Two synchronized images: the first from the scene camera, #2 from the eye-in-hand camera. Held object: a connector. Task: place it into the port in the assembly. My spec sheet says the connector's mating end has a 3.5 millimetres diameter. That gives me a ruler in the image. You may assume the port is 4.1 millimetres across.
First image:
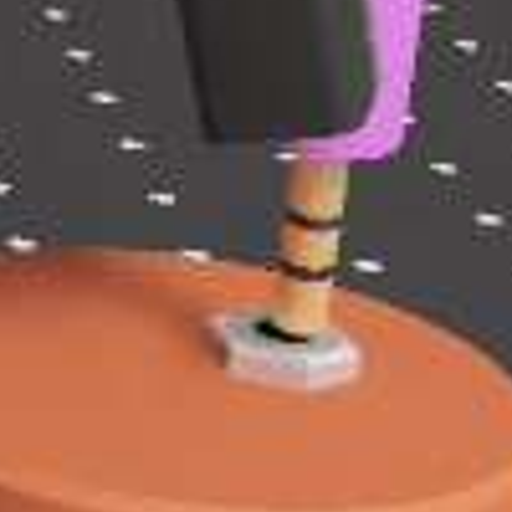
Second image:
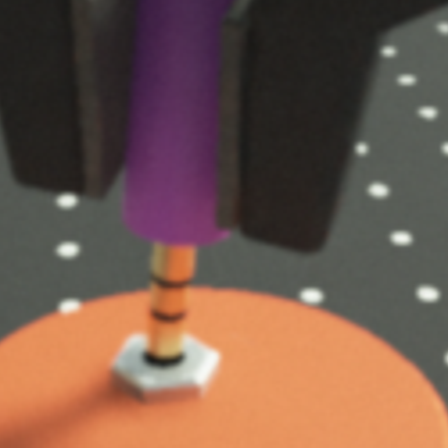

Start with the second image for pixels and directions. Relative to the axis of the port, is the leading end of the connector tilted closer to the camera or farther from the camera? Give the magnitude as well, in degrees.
farther, 1.9°
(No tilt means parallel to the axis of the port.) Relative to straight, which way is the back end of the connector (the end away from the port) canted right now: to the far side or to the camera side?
Camera side
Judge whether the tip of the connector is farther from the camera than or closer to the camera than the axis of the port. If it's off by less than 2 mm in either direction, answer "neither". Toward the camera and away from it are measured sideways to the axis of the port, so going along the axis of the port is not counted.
neither
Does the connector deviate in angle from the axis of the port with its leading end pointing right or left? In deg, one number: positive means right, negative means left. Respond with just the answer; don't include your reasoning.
-5.9
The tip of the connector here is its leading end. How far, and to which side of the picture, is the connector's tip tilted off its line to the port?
5.9° to the left
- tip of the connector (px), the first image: (297, 329)
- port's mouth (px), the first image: (284, 332)
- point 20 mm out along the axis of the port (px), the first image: (330, 33)
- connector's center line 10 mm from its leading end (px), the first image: (317, 187)
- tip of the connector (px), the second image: (163, 349)
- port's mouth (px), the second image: (163, 357)
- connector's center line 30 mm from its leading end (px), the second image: (195, 48)
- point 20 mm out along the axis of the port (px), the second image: (158, 160)
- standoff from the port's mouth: 0 mm
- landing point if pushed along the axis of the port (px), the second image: (163, 352)
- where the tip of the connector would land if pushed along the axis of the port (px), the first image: (296, 333)
